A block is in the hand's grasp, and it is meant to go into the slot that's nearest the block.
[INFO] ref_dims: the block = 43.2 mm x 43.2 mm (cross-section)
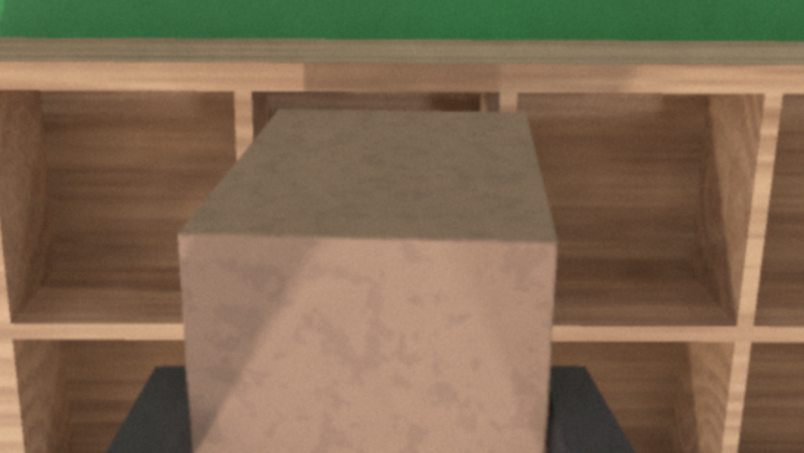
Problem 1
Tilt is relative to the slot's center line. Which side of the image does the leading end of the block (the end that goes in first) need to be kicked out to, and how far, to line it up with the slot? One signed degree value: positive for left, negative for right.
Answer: 5°

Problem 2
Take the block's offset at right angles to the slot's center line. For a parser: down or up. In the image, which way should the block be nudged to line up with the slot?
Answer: up

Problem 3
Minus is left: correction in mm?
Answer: -5 mm

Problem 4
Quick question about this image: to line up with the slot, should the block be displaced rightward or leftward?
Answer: It should be displaced leftward.

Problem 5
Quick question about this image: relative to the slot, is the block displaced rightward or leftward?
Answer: It's displaced rightward.
